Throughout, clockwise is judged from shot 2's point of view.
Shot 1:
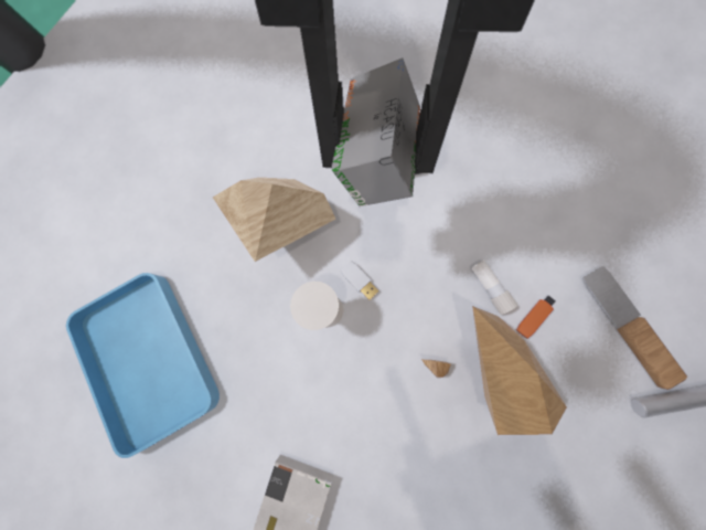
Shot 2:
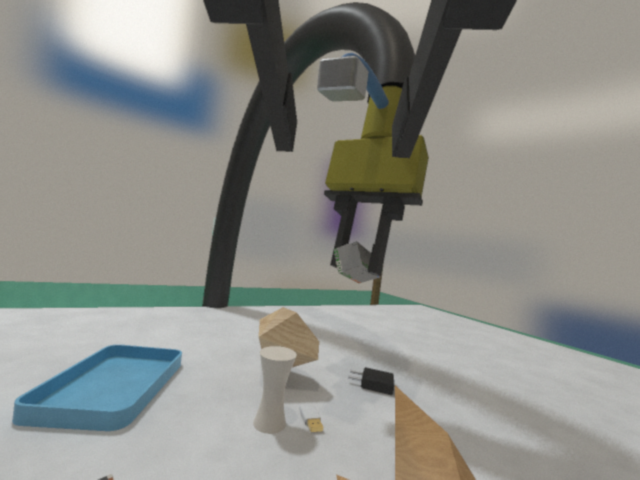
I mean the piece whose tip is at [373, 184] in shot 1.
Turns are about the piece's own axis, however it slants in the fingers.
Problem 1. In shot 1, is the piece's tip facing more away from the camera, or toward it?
toward
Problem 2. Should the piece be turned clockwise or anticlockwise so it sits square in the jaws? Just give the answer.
clockwise
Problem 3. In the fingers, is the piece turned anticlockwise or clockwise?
anticlockwise
